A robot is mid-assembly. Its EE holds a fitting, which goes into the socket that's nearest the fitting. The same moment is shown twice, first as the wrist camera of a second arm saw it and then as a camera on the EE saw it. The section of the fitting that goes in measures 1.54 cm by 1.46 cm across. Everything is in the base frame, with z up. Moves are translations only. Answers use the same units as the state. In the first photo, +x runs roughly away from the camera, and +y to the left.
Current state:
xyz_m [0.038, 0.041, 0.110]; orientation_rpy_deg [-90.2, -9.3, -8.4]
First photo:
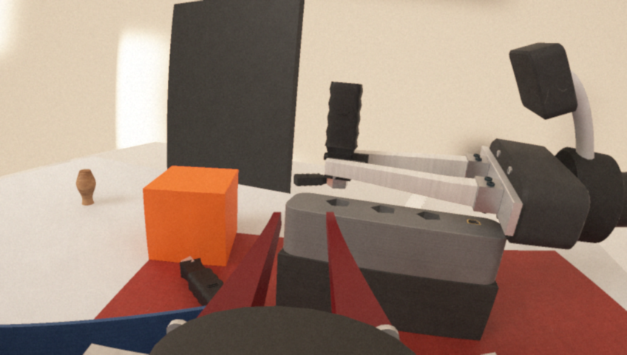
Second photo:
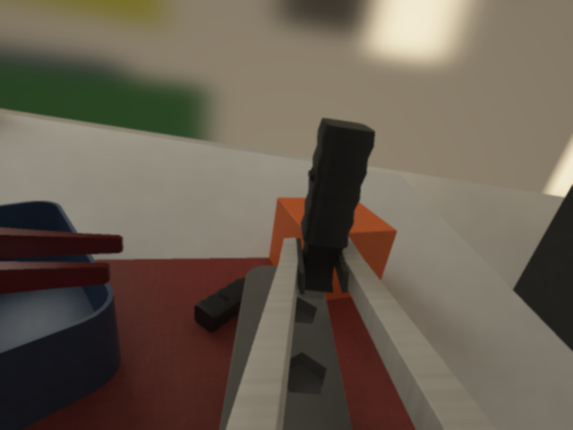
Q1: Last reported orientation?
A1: [-90.2, -9.3, -8.4]

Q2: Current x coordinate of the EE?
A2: 0.038
